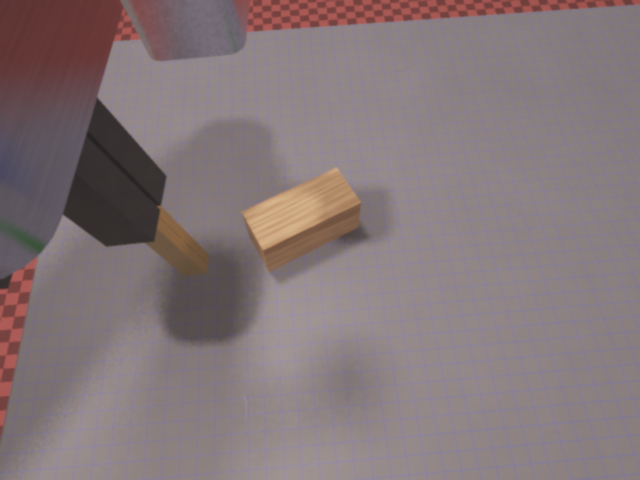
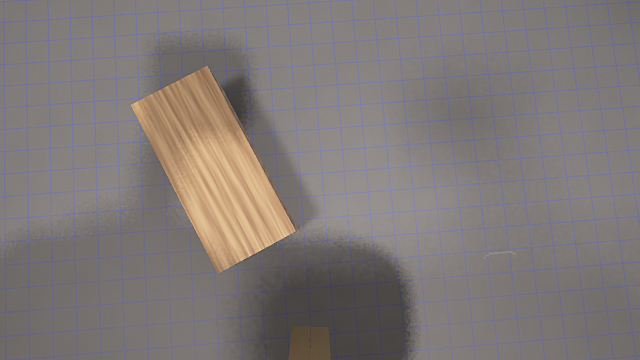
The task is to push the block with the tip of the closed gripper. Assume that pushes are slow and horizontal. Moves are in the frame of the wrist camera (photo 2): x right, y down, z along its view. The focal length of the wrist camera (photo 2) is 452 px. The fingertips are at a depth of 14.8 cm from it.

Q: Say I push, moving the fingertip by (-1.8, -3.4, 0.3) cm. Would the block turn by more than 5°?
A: No.

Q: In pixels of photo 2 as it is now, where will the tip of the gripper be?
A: (255, 239)

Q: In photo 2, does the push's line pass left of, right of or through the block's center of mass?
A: Through it

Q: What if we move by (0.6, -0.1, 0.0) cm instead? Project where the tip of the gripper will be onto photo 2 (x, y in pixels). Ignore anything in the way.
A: (327, 342)

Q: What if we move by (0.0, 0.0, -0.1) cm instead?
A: (309, 345)
